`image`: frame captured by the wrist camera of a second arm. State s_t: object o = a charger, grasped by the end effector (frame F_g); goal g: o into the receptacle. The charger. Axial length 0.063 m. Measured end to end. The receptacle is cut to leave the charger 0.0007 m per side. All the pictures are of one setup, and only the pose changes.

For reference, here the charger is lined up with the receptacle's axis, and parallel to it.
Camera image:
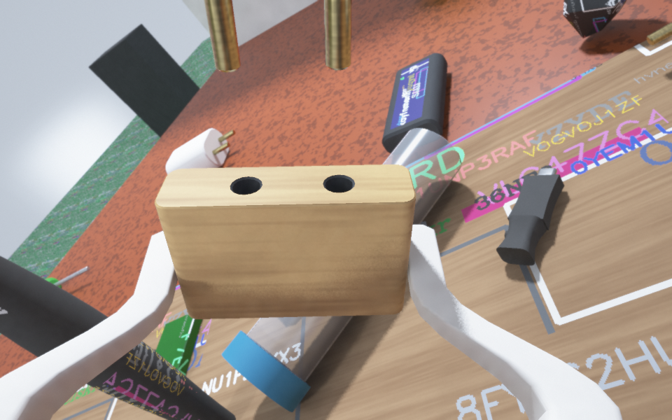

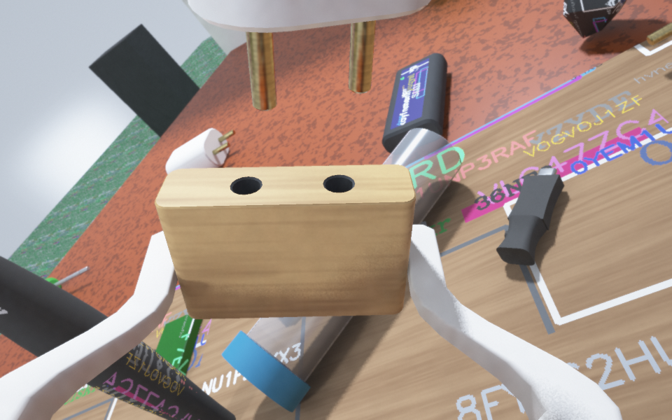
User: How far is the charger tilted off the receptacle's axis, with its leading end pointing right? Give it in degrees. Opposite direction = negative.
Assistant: -2

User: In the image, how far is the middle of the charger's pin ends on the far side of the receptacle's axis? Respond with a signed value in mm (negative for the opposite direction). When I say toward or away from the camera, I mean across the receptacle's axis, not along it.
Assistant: 2

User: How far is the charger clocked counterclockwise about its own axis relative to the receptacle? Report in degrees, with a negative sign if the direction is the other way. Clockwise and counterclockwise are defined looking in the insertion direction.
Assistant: 23

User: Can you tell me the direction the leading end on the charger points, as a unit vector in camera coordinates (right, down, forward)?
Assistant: [-0.02, 0.77, 0.64]

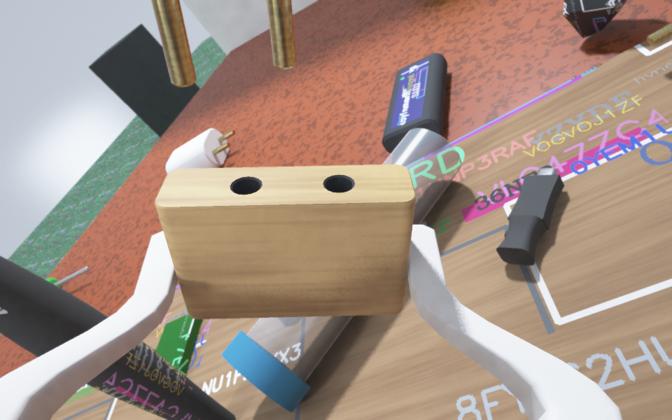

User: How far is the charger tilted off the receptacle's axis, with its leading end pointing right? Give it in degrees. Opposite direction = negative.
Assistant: 1

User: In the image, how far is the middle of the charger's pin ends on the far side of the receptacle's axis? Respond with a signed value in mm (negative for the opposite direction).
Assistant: 7

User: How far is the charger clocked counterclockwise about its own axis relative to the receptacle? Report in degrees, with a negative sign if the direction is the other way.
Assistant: 21

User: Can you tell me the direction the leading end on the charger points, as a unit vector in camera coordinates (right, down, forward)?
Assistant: [0.03, 0.80, 0.60]

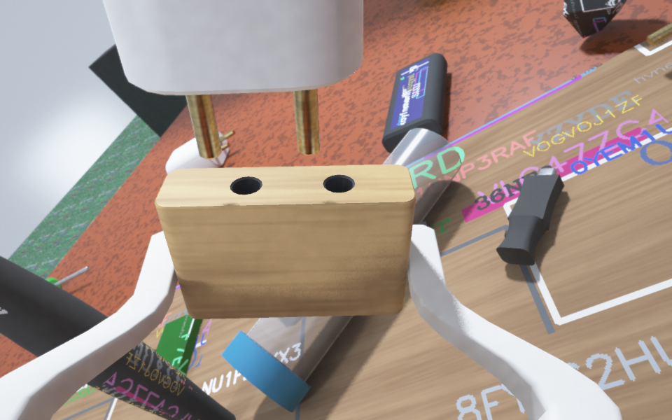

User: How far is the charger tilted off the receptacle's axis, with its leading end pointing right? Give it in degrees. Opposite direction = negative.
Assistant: 1

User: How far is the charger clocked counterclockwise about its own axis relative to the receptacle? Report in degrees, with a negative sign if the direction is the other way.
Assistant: 0

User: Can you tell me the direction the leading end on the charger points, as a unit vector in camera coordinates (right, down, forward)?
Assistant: [0.03, 0.80, 0.60]

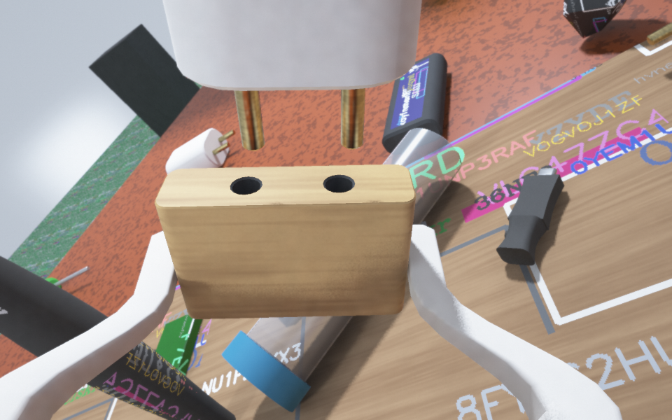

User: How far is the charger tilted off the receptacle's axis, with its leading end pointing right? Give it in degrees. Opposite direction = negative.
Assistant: 0

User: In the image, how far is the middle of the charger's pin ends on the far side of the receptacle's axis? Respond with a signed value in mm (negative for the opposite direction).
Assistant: 0

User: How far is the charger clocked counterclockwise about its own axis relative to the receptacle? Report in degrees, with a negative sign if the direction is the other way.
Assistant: 0

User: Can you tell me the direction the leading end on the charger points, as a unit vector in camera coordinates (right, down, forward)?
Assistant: [0.00, 0.77, 0.64]

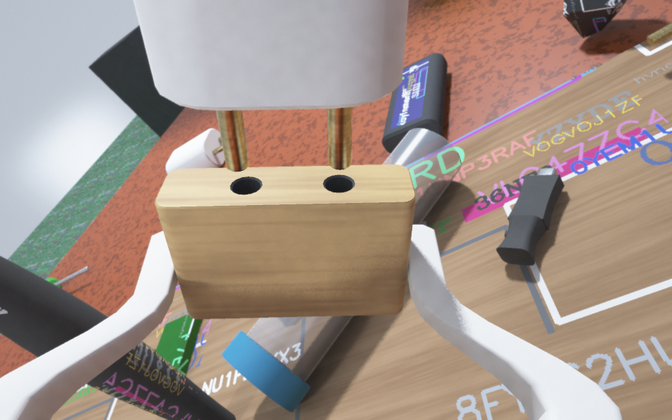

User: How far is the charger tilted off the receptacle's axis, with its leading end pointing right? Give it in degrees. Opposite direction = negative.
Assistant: 0

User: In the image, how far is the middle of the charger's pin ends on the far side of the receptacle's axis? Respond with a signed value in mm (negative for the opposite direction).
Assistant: -5

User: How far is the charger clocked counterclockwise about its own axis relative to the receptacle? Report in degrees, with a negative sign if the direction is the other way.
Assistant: 0

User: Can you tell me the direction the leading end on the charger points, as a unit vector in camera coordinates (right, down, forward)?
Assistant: [0.01, 0.79, 0.61]

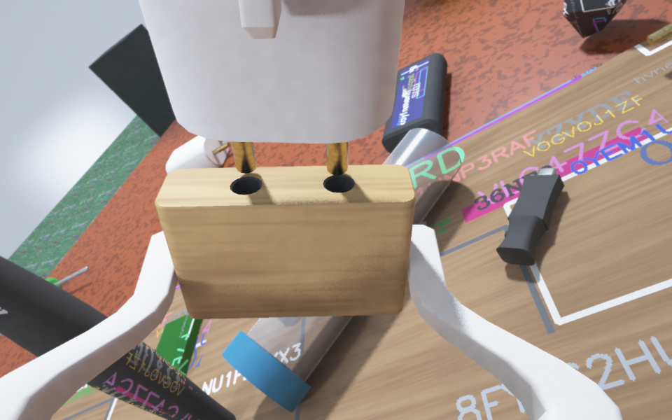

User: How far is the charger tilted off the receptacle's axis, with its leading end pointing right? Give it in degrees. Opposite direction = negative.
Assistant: 1

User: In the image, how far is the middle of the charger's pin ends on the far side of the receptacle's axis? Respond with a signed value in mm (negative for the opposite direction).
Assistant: 4

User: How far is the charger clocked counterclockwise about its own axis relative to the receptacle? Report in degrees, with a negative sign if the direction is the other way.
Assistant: -3

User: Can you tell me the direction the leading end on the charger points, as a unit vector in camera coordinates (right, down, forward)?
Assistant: [0.00, 0.67, 0.75]

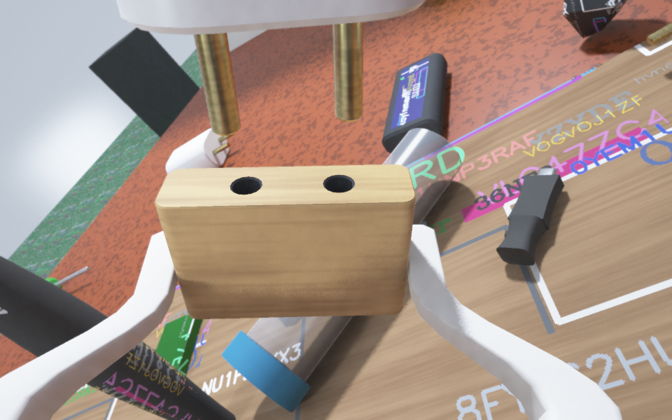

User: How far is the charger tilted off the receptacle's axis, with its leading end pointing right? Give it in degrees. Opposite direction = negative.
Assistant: 1

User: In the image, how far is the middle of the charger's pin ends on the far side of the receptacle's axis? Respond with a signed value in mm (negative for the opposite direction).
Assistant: -14

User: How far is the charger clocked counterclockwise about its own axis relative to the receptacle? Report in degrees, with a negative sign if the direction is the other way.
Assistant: 11

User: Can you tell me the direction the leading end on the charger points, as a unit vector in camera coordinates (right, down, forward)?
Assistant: [0.03, 0.82, 0.57]
